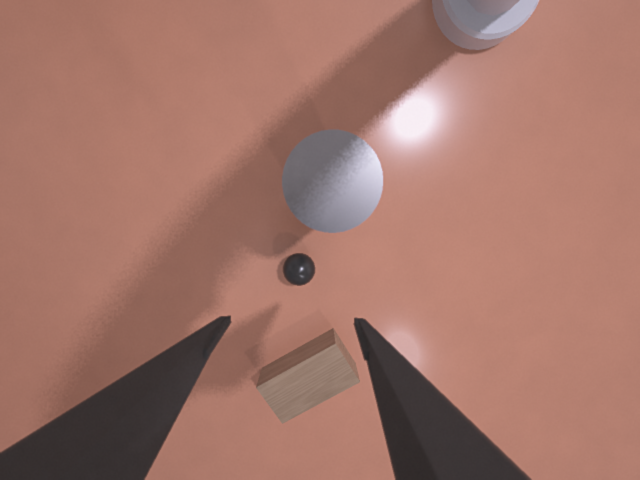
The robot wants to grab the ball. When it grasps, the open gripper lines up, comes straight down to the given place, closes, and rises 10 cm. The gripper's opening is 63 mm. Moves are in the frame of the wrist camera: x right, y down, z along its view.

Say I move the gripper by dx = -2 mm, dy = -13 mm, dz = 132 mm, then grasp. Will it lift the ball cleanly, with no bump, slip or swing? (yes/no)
yes
